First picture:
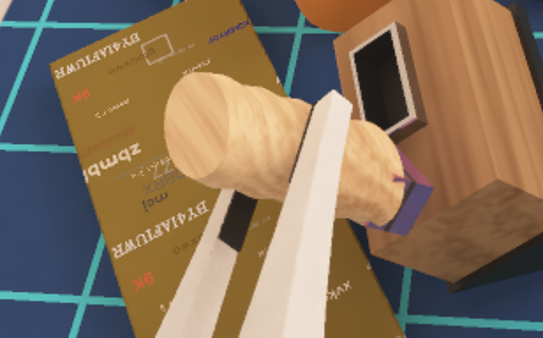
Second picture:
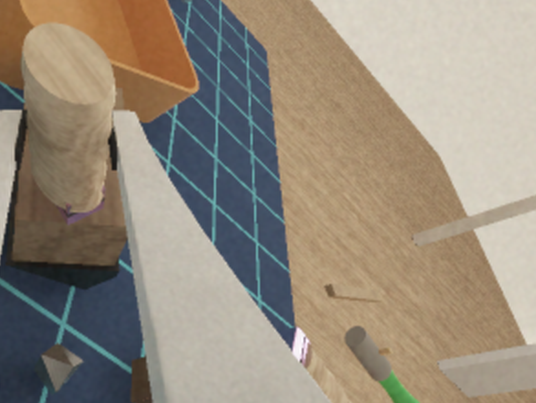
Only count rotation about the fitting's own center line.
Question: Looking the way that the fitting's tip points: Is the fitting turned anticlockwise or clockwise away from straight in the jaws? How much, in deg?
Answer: Anticlockwise, 28 degrees
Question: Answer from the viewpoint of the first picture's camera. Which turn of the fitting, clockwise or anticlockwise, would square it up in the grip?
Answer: Clockwise
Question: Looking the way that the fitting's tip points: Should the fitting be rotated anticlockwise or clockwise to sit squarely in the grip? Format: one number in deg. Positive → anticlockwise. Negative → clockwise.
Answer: -28
